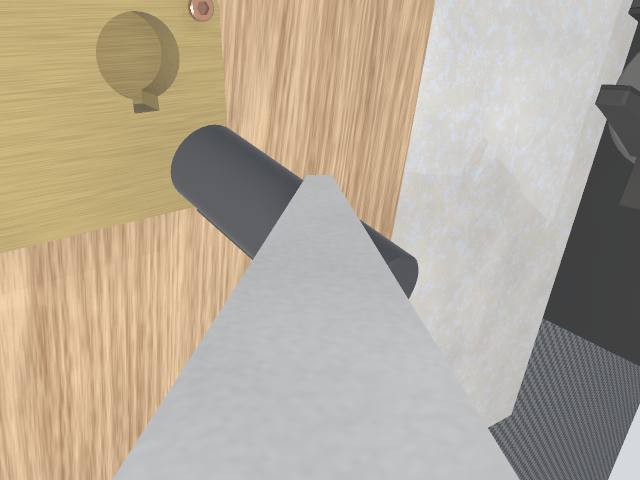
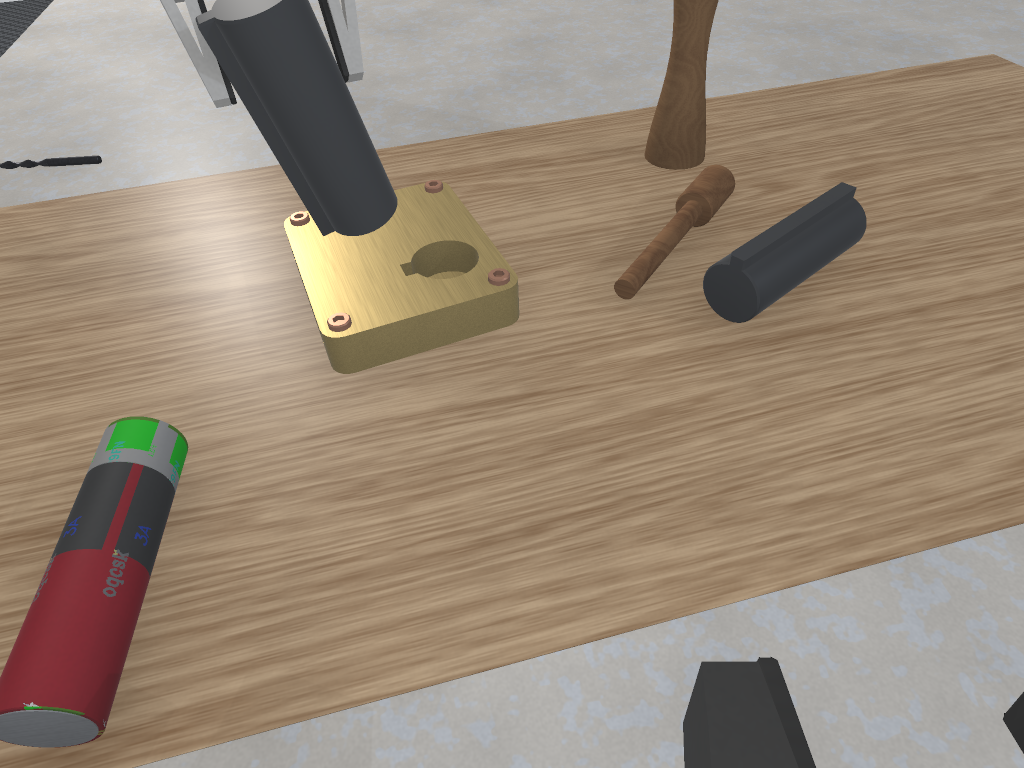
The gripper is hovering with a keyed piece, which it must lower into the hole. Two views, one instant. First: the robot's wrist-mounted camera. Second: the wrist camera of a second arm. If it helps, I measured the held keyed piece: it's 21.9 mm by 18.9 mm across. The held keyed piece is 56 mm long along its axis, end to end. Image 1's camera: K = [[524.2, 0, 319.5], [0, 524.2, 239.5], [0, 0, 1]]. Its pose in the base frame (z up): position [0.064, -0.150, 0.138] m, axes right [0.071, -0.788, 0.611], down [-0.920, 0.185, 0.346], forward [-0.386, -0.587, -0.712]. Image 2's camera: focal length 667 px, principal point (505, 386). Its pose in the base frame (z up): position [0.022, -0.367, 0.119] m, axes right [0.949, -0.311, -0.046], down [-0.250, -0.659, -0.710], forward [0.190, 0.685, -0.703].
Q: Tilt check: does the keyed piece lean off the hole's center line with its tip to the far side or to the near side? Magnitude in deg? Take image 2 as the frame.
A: 9° to the far side

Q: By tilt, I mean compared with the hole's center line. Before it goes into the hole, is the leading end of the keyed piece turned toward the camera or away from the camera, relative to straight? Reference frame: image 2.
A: away
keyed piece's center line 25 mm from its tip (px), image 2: (323, 131)
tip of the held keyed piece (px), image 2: (364, 211)
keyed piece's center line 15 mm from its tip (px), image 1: (244, 192)
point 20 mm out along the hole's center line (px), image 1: (173, 66)
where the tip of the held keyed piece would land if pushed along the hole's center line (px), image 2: (380, 284)
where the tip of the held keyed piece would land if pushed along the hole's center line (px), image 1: (165, 140)
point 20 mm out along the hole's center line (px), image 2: (437, 198)
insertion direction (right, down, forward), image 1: [-0.61, -0.35, 0.71]

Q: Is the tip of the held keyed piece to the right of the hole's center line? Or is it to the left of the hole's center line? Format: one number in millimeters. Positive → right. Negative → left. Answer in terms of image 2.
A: -20.0
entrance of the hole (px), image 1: (139, 57)
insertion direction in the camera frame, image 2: [0.05, 0.71, 0.70]
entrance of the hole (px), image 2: (445, 259)
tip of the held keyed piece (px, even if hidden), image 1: (206, 162)
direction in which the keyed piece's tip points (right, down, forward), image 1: [-0.67, -0.52, 0.53]

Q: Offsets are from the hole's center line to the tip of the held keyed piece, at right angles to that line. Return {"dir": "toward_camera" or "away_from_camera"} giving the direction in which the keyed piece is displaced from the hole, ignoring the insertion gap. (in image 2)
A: {"dir": "toward_camera"}

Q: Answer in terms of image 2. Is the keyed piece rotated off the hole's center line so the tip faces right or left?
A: right

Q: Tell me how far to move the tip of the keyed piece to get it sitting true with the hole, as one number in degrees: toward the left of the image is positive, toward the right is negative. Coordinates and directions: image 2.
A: 12°
